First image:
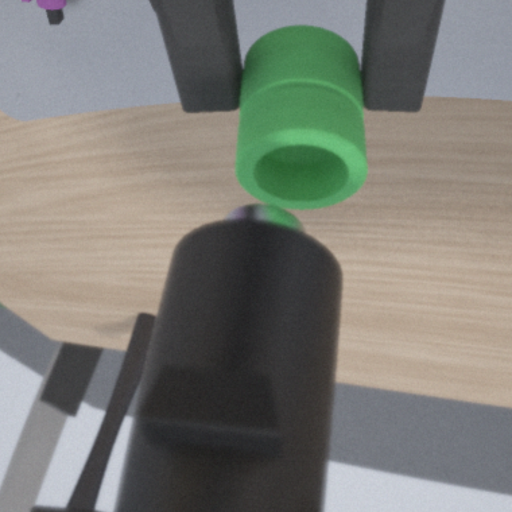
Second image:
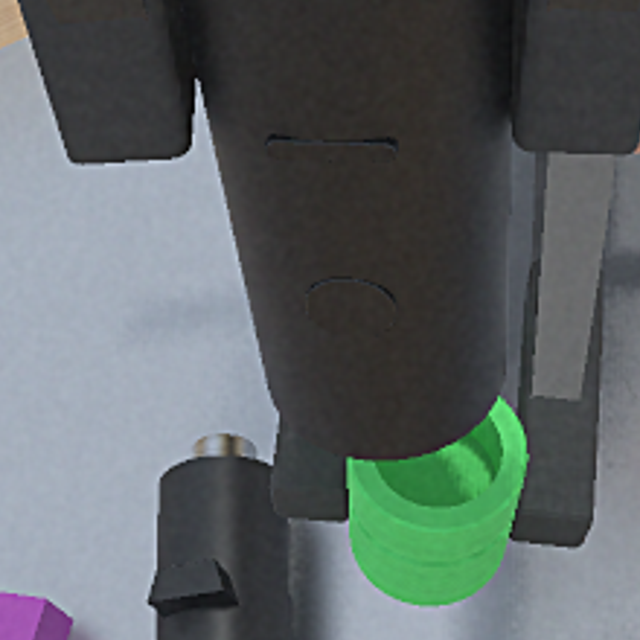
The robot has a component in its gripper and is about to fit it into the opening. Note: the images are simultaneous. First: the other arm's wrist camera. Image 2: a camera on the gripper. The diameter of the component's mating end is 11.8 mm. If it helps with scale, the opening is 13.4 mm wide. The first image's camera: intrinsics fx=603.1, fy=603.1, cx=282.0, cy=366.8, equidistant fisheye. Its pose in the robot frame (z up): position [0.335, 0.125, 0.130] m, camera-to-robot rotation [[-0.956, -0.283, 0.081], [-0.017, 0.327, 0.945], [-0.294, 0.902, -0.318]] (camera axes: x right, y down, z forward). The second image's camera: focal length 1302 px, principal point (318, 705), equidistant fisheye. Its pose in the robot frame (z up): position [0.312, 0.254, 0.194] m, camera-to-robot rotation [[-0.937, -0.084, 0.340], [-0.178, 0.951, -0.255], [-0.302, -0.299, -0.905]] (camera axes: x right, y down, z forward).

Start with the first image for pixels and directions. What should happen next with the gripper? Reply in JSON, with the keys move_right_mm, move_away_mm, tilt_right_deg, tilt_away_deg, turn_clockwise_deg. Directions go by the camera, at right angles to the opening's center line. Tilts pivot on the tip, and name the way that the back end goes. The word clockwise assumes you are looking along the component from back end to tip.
{"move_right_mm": 4.9, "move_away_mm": -1.1, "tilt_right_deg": 5, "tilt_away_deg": 7, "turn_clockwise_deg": 0}
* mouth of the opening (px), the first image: (301, 174)
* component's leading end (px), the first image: (263, 231)
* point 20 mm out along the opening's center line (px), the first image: (300, 302)
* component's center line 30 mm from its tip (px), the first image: (229, 443)
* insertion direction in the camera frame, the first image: [0.02, -0.94, 0.33]
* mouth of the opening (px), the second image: (437, 448)
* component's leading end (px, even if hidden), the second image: (390, 409)
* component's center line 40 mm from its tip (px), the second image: (357, 87)
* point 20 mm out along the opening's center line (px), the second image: (448, 348)
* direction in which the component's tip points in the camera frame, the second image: [0.10, 0.40, 0.91]
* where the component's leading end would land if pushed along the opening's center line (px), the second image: (388, 450)
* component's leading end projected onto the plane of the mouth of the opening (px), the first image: (266, 178)
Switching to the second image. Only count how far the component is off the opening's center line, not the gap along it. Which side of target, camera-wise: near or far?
Near.
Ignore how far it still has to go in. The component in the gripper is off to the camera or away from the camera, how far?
To the camera, 0.7 mm.
